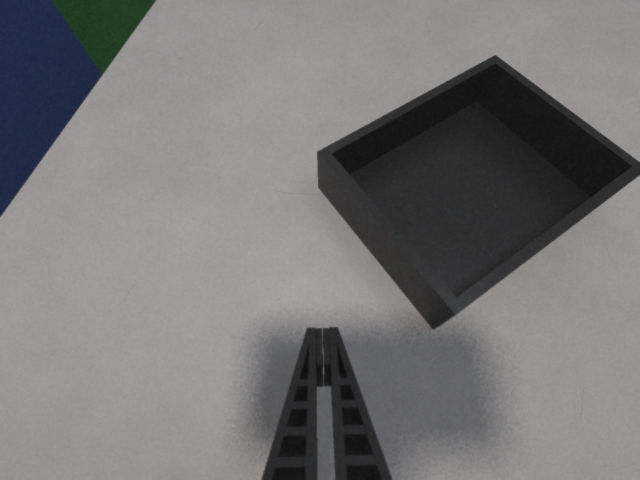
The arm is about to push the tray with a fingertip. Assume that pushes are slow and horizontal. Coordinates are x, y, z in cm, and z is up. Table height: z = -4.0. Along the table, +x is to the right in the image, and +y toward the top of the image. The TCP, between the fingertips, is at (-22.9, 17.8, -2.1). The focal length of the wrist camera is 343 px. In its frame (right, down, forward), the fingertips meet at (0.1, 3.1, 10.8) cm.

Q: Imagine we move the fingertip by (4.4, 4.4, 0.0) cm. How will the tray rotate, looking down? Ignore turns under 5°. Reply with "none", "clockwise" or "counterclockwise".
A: none
